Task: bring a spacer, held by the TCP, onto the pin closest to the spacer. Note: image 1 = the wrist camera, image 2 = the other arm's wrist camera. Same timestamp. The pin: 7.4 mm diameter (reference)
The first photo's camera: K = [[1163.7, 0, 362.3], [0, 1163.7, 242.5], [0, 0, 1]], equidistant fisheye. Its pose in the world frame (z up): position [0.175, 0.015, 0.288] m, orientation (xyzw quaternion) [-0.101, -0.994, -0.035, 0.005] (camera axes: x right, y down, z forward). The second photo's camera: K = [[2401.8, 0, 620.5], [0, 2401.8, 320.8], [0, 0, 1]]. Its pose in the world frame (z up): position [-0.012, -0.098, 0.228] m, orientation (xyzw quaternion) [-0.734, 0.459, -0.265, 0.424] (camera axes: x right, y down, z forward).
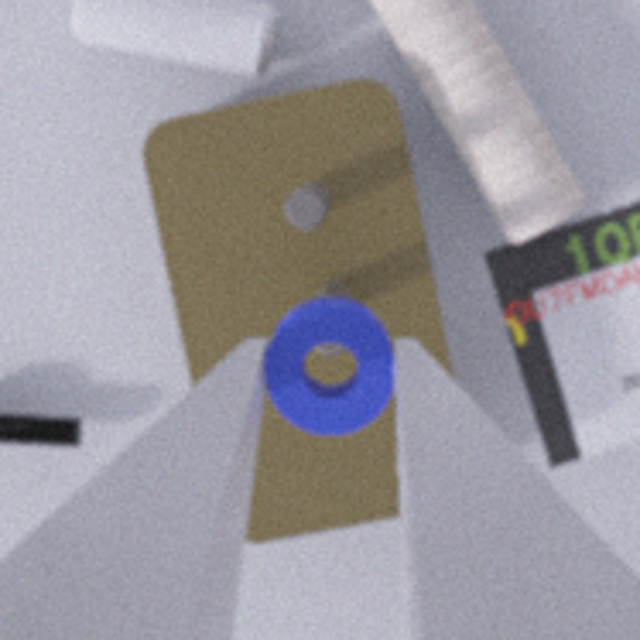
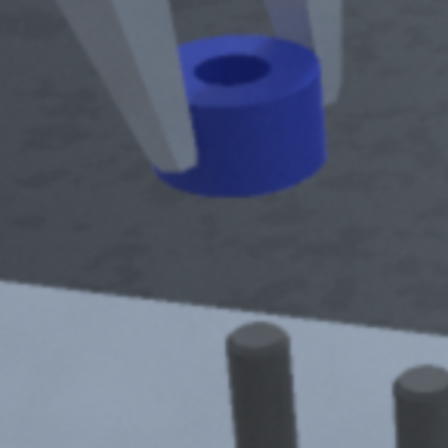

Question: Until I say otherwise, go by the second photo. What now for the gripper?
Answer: It's lined up and straight, so guide it straight on.
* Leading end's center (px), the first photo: [331, 358]
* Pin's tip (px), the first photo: [332, 335]
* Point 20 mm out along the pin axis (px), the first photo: [331, 355]
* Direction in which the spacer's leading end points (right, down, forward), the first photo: [-0.02, -0.07, 1.00]
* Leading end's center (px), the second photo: [240, 160]
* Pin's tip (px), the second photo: [256, 334]
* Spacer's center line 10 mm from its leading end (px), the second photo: [232, 76]
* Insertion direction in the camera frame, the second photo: [0.00, 0.87, 0.50]
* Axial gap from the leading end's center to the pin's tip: 0.0220 m
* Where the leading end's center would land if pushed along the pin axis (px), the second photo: [255, 333]
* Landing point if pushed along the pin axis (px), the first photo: [332, 337]
